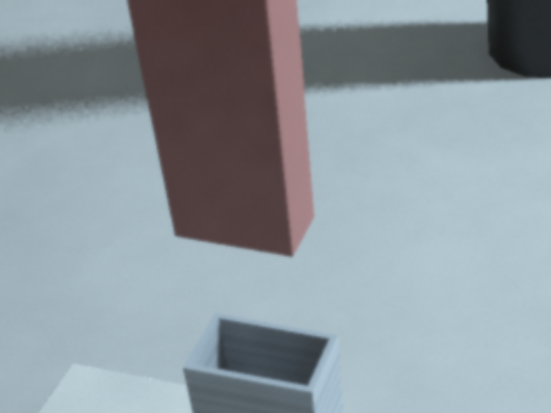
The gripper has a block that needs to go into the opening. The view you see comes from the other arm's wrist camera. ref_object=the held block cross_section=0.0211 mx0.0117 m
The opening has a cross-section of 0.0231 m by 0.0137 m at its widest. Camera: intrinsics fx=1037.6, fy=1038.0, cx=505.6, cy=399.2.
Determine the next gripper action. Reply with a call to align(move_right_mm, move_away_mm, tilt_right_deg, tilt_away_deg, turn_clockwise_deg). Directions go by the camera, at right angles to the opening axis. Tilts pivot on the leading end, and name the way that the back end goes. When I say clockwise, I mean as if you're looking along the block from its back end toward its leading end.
align(-0.1, -0.2, 0, 0, 0)
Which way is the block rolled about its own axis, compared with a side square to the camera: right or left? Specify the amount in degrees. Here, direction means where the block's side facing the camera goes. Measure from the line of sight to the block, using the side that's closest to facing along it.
Left, 25°
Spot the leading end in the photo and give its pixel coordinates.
[246, 230]
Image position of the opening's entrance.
[262, 351]
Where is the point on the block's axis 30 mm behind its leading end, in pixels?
[224, 74]
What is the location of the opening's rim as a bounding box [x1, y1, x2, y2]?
[191, 317, 329, 386]
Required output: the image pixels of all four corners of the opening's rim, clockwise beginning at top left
[218, 317], [329, 338], [308, 386], [191, 364]
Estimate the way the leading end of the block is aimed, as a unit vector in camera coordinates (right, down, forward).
[-0.07, 0.69, 0.72]
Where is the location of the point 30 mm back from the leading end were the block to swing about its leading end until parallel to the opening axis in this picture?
[225, 74]
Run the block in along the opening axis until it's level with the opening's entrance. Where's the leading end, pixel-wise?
[262, 350]
